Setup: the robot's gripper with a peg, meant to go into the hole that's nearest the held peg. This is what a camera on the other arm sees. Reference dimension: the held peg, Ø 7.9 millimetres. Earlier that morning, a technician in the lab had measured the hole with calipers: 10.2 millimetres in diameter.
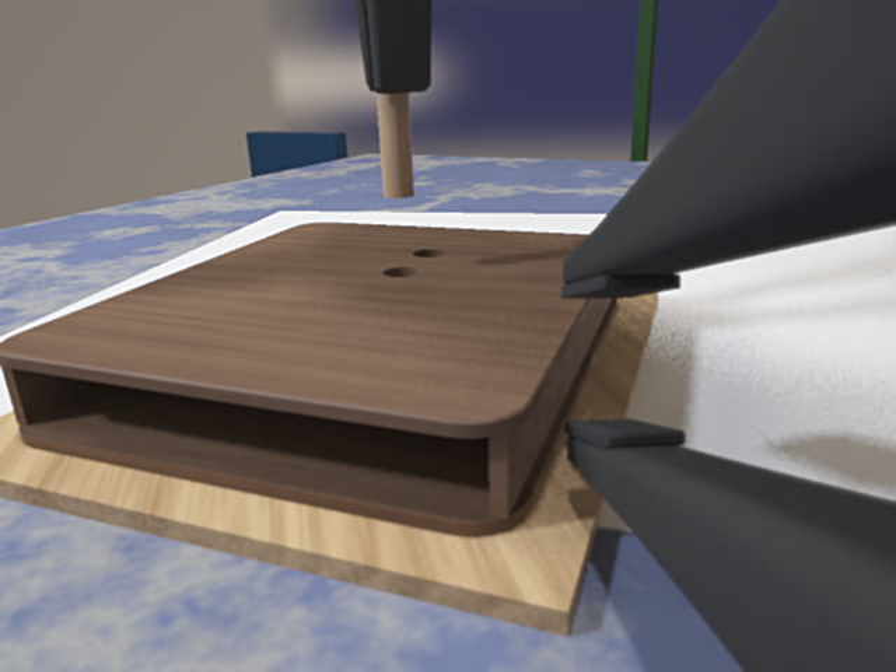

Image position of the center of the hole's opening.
x=401, y=271
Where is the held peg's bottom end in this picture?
x=398, y=195
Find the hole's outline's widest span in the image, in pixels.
38 px
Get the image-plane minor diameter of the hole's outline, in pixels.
10 px
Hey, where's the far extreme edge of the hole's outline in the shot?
x=400, y=266
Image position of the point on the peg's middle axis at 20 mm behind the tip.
x=394, y=114
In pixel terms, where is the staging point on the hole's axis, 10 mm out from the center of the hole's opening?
x=398, y=235
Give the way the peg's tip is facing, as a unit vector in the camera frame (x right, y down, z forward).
[0.03, 0.93, 0.36]
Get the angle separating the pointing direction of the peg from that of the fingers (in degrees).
2°
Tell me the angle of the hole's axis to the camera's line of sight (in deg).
74°
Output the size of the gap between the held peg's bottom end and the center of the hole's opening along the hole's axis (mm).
20 mm
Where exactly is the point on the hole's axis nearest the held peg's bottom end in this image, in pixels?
x=396, y=195
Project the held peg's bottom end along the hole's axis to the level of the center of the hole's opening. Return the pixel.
x=403, y=272
